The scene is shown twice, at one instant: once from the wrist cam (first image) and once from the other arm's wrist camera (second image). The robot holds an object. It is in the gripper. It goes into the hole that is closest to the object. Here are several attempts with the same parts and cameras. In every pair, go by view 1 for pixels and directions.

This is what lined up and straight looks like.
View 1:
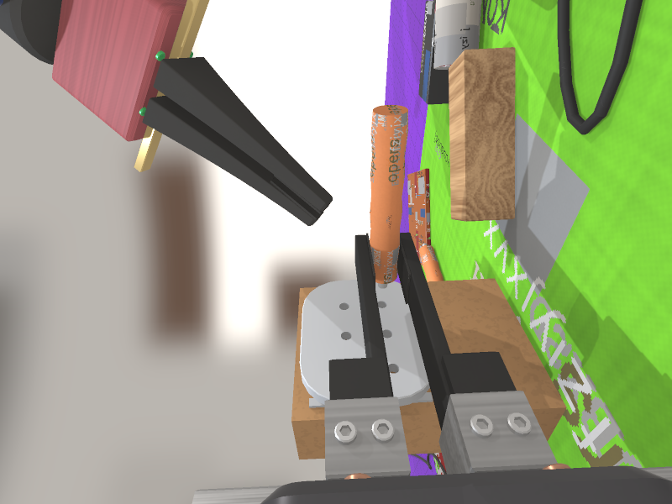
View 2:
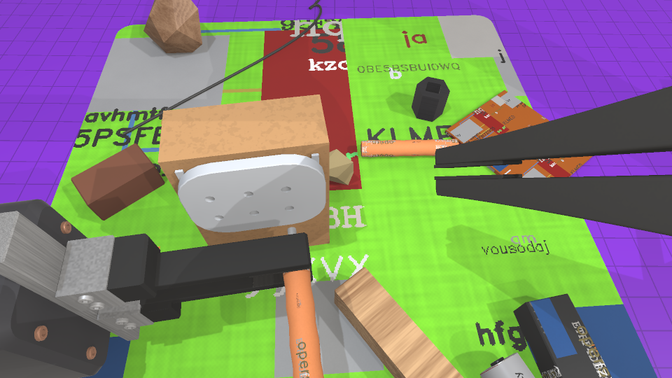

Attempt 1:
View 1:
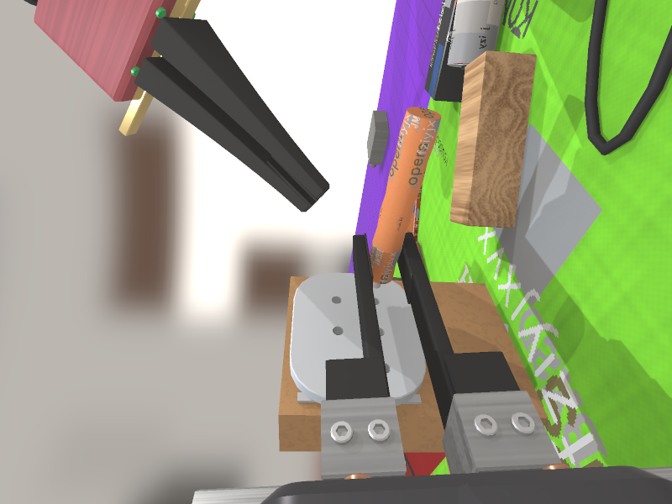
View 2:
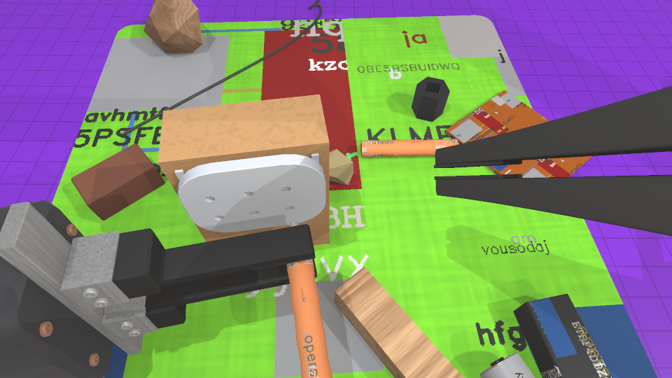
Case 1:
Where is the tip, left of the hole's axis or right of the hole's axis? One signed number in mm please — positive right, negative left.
-0.9
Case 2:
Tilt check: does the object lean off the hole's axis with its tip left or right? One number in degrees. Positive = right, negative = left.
-3
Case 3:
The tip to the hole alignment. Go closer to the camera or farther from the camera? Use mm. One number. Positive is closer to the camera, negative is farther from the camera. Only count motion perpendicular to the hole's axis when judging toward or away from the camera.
+1.1
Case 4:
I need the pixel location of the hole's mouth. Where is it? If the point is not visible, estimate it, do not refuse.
(374, 301)
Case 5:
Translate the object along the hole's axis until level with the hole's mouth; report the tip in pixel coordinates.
(372, 298)

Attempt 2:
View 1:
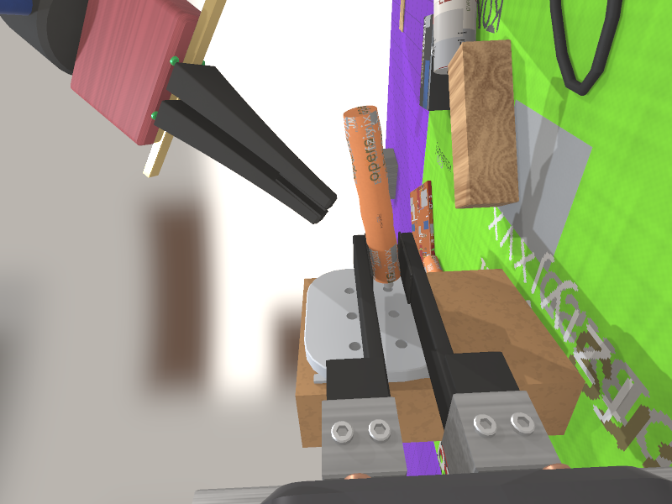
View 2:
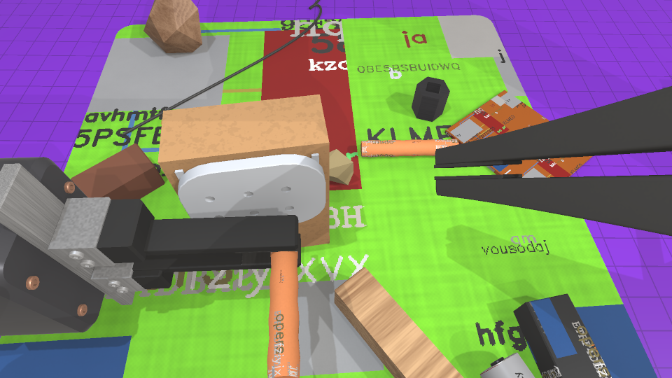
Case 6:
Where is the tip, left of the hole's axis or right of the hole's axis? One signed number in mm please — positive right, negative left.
+0.3
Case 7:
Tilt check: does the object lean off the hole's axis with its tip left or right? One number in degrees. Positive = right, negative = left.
+8
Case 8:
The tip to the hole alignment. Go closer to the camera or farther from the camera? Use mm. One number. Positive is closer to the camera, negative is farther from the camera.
-2.5
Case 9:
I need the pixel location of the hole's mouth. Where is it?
(387, 288)
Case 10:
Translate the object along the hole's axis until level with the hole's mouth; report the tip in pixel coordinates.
(388, 292)

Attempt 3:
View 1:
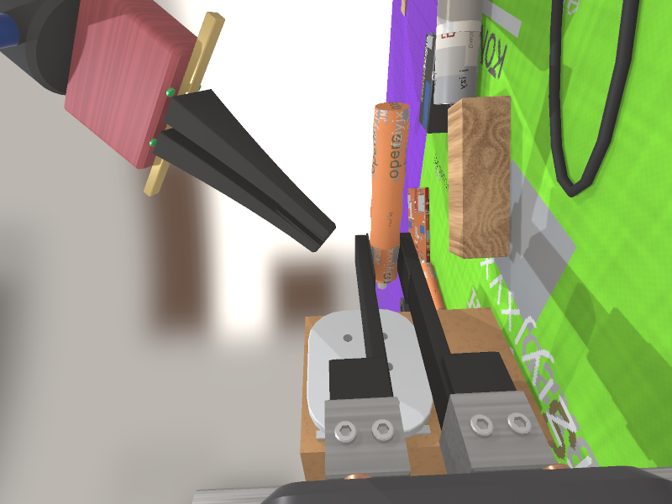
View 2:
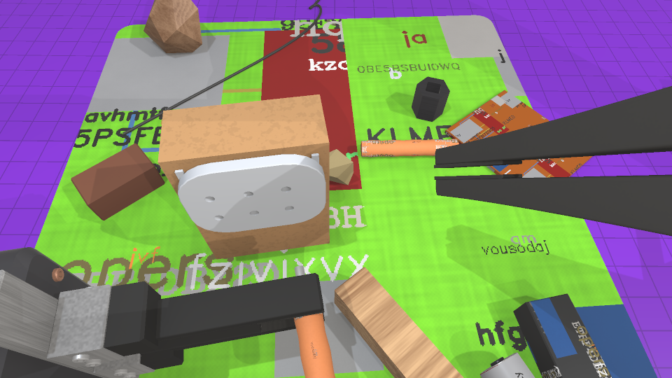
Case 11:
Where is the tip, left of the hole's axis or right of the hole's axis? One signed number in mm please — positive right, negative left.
-1.6
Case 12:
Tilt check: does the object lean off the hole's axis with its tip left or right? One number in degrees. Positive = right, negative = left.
0
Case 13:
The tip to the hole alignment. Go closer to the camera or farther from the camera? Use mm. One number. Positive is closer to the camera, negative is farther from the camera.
+1.0
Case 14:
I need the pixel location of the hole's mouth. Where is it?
(383, 336)
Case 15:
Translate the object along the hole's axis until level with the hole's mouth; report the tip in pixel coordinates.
(379, 334)

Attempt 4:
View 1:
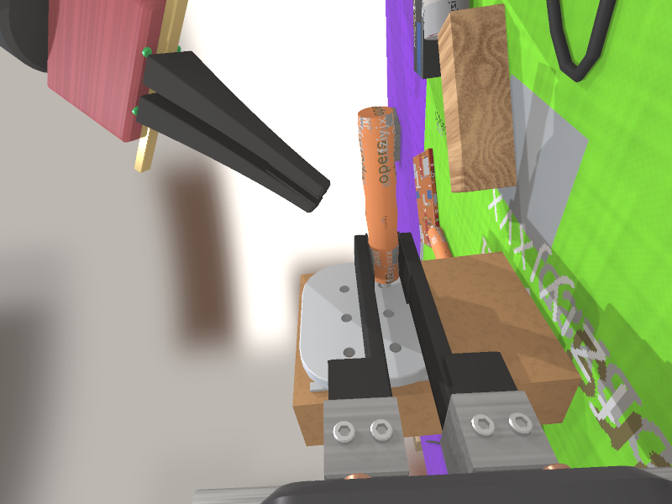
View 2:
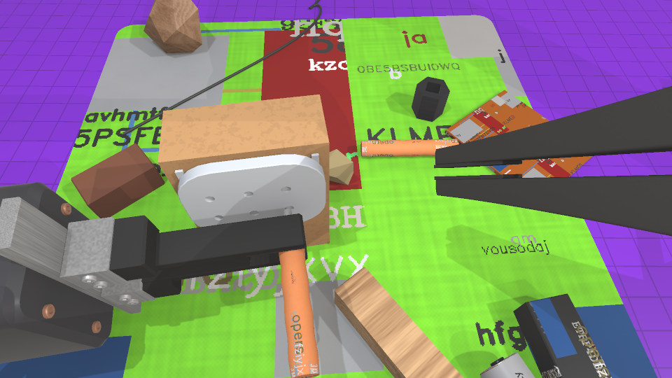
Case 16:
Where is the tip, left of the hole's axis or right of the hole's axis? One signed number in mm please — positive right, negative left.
+1.1
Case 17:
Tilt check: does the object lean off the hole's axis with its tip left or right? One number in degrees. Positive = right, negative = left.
0
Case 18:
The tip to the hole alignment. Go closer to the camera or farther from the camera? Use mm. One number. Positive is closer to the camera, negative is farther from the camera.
-1.0
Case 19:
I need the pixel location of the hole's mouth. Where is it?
(383, 284)
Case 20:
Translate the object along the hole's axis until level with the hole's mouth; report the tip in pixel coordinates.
(386, 286)
